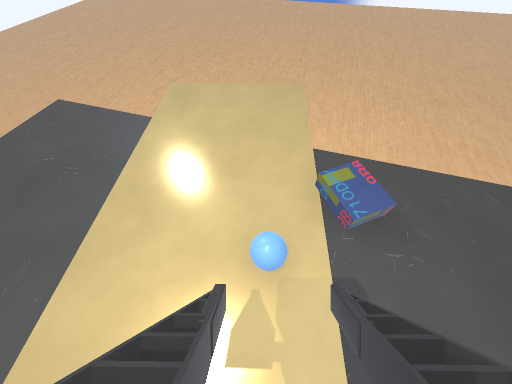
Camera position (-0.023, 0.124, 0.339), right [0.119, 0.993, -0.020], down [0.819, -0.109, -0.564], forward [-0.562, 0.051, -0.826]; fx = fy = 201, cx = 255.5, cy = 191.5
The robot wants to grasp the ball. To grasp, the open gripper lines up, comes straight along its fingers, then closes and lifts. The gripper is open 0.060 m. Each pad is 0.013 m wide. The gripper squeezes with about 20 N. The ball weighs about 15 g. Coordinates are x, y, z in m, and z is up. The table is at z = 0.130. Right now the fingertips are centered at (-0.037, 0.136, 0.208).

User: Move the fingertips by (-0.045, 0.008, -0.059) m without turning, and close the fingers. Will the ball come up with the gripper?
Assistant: Yes.

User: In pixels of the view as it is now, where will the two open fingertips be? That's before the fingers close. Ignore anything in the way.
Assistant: (242, 251) and (305, 251)

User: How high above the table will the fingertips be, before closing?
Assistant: 0.020 m

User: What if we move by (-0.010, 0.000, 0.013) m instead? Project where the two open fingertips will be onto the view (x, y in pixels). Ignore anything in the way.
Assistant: (222, 274) and (331, 274)

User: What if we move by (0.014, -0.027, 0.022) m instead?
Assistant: (159, 332) and (294, 333)
